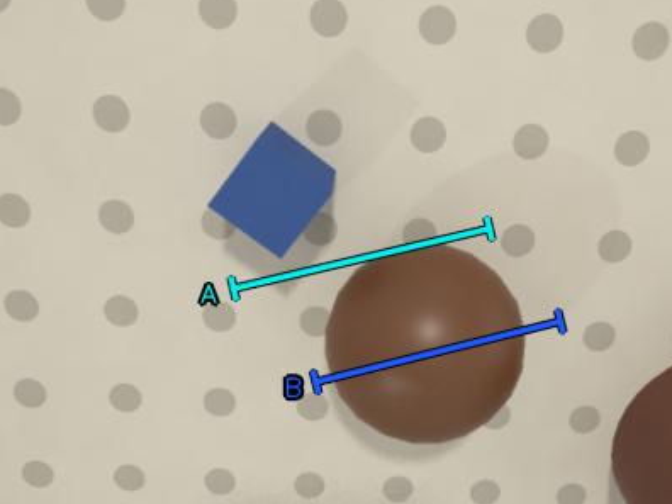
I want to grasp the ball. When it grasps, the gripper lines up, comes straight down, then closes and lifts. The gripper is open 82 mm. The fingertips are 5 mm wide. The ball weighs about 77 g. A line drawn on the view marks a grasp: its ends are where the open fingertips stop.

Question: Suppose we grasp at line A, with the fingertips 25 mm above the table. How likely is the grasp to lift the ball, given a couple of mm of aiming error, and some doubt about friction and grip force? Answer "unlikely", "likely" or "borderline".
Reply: unlikely
